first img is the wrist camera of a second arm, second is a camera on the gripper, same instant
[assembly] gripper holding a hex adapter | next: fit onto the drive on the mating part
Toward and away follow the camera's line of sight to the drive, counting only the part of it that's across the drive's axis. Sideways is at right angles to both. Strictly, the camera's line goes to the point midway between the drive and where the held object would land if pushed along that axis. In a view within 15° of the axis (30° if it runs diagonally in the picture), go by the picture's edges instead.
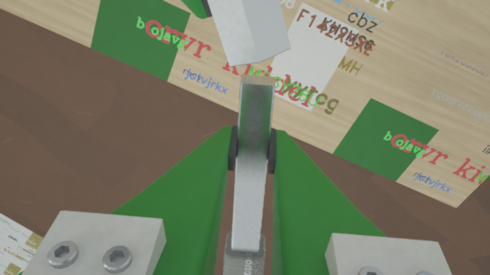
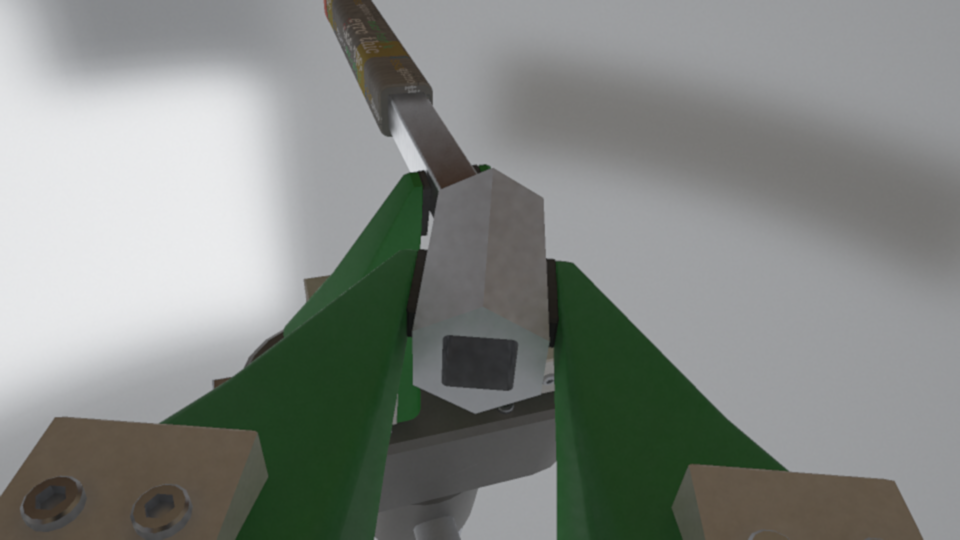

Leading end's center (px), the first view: [260, 53]
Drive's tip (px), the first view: [258, 79]
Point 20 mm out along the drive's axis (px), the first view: [263, 3]
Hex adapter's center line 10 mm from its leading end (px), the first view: [250, 19]
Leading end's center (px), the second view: [489, 218]
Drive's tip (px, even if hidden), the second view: [477, 234]
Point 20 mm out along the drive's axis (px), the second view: [513, 299]
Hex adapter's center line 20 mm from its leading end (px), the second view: [484, 292]
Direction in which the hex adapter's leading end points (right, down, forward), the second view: [0.05, -0.62, 0.78]
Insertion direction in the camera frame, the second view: [-0.31, -0.57, 0.76]
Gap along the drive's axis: 6 mm
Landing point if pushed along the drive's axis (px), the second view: [479, 201]
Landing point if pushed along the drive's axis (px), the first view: [258, 73]

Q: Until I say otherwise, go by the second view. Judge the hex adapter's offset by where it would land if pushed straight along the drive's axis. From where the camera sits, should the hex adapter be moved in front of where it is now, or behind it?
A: behind

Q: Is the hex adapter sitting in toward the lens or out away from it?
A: in

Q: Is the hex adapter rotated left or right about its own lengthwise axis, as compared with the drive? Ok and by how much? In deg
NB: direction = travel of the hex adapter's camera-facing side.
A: 0 degrees

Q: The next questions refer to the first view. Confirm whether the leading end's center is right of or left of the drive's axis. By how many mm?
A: 0 mm

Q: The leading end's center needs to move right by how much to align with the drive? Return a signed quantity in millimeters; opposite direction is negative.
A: 0
